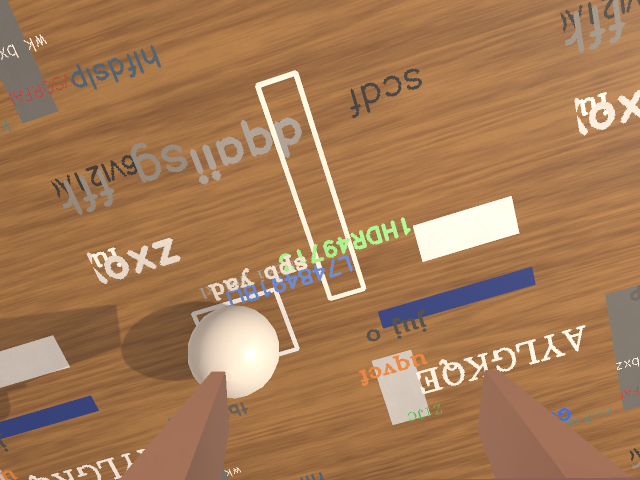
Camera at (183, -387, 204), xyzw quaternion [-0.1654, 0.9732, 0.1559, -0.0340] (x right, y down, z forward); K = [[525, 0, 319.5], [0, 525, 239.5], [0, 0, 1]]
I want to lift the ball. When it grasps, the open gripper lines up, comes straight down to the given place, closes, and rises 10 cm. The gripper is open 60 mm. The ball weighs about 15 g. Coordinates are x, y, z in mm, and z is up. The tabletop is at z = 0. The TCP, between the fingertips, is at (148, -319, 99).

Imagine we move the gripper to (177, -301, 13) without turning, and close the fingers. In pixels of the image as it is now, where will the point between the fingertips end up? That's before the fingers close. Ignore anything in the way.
(253, 286)

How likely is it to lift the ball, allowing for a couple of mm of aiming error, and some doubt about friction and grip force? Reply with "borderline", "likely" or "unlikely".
unlikely
